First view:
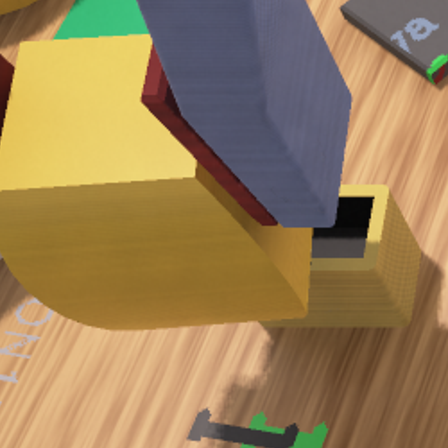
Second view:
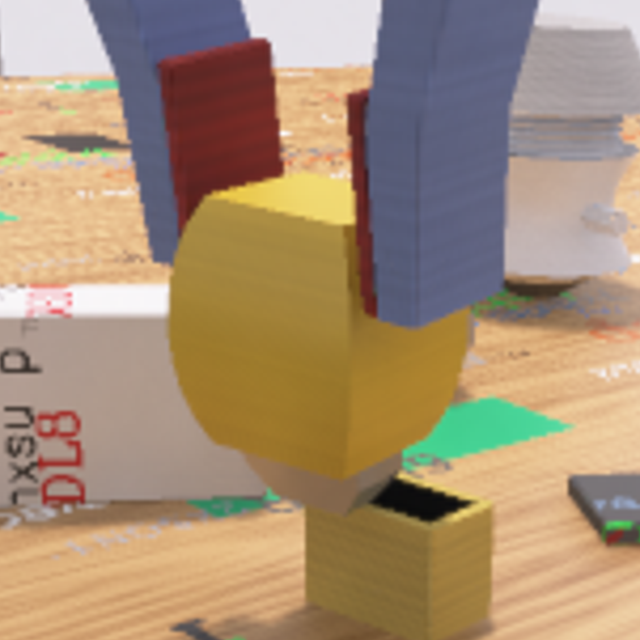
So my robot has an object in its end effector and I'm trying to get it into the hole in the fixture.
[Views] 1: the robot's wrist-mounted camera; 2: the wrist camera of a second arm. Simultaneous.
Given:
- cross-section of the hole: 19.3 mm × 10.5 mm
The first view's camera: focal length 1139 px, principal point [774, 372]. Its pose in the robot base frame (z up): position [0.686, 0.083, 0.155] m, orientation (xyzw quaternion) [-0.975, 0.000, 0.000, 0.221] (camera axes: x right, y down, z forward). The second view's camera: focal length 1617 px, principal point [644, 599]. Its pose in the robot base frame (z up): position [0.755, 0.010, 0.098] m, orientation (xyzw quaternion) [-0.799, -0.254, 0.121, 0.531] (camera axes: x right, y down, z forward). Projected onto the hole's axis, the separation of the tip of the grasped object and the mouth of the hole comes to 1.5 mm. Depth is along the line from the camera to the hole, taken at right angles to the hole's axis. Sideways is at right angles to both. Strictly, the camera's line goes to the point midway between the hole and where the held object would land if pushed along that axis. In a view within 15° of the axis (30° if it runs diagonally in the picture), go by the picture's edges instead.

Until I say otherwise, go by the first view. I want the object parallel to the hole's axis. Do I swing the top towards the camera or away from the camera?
away
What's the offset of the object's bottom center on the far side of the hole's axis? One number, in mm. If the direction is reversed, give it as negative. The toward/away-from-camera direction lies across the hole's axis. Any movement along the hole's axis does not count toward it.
-6.0
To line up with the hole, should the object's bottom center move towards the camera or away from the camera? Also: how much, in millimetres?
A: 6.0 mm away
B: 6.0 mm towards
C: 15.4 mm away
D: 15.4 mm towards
A
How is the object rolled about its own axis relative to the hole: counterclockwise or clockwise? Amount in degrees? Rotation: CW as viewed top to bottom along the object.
counterclockwise, 6°
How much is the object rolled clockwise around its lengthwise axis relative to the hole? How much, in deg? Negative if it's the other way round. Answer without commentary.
-6
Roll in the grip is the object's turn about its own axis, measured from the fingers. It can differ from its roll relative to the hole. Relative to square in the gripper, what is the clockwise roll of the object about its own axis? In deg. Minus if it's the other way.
-6
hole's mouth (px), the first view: [301, 226]
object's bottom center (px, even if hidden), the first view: [253, 288]
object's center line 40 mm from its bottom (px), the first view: [106, 109]
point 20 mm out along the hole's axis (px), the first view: [242, 140]
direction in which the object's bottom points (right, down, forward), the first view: [-0.03, 0.41, 0.91]
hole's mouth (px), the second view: [399, 495]
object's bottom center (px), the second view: [322, 498]
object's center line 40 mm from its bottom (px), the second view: [322, 199]
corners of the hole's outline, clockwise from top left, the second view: [320, 487], [371, 469], [478, 503], [429, 523]
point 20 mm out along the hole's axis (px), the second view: [401, 355]
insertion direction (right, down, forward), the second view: [-0.08, 0.91, 0.41]
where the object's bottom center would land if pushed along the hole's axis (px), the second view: [322, 509]
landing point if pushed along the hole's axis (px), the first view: [258, 294]
